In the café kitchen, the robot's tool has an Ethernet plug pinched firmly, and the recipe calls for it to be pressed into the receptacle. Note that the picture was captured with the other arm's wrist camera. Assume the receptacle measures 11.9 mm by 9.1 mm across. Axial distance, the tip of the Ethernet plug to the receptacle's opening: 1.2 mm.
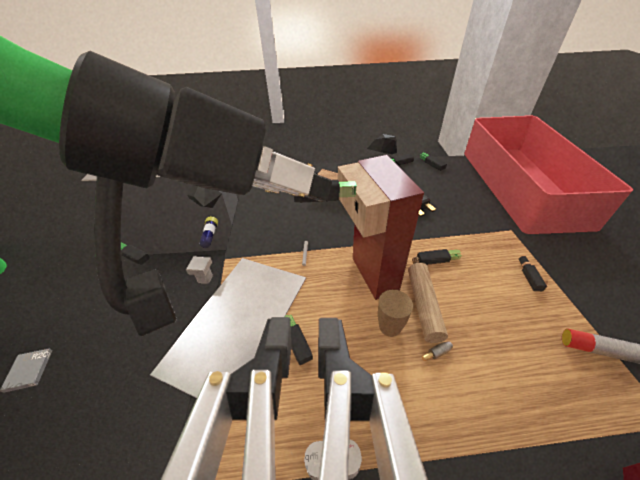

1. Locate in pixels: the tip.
(355, 189)
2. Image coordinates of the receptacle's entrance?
(356, 206)
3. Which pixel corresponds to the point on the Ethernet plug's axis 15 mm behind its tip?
(338, 190)
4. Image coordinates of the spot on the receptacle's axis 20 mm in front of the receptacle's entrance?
(336, 211)
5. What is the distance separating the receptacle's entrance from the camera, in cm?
28.0 cm
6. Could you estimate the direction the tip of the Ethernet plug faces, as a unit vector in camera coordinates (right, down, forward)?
[0.99, -0.07, 0.11]
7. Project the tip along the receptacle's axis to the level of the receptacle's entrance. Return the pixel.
(356, 188)
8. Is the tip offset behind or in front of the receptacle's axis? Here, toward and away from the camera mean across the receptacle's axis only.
In front
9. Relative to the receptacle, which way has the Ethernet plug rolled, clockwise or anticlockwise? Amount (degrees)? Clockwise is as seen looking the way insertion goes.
Can't tell exactly from this view: probably between 29° clockwise and 7° anticlockwise. I'd look again from closer, or from another side.
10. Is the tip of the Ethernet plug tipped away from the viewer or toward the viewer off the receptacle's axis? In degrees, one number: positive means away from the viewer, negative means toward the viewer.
-6
